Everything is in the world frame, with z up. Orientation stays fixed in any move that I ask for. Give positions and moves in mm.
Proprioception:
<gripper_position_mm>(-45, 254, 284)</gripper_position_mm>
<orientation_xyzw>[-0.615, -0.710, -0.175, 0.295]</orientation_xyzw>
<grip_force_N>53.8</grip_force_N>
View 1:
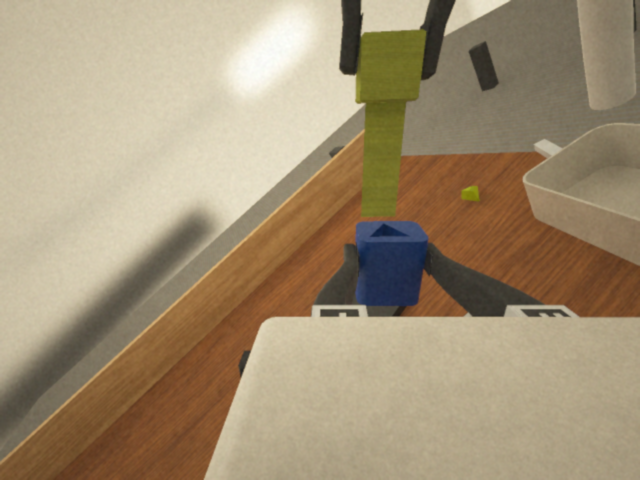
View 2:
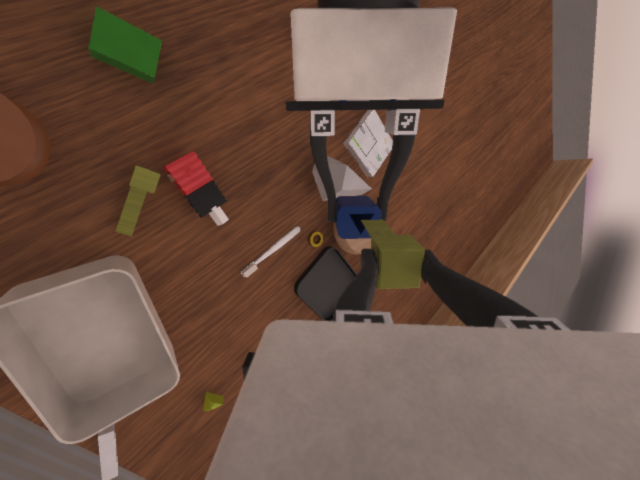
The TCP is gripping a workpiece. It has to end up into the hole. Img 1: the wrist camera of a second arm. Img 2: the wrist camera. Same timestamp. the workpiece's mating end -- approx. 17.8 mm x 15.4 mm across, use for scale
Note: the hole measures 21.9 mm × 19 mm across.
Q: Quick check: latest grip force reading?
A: 53.8 N
